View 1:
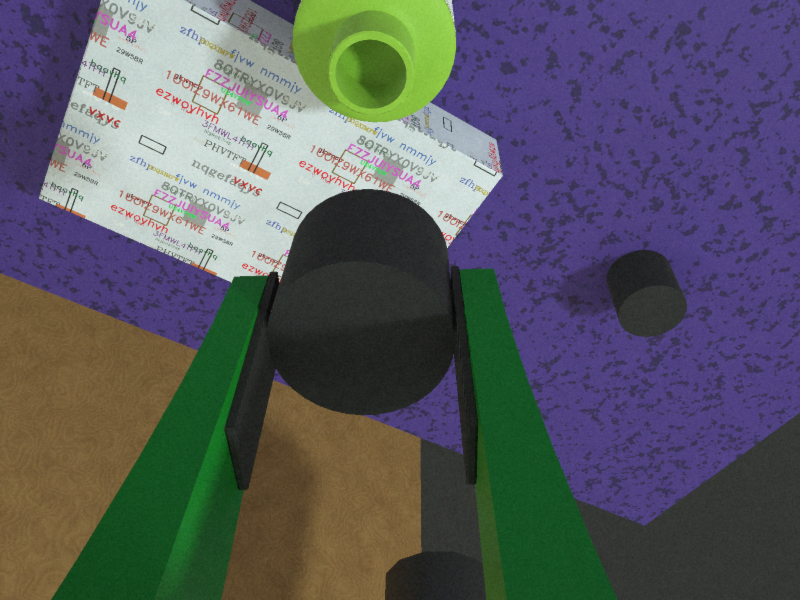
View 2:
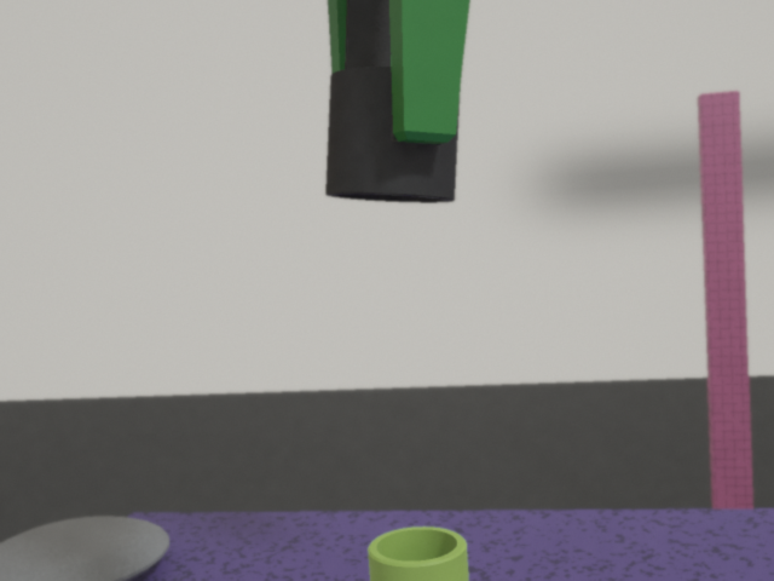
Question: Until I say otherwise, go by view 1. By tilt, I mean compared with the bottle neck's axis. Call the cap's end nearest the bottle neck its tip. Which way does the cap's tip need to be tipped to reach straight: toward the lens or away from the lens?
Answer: Toward the lens, by 7°.
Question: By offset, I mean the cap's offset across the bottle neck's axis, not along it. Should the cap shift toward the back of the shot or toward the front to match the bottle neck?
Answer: Toward the front
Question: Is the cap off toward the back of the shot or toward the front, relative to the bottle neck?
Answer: Toward the back
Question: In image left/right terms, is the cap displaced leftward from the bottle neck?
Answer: No
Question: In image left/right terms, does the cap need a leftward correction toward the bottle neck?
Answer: Yes
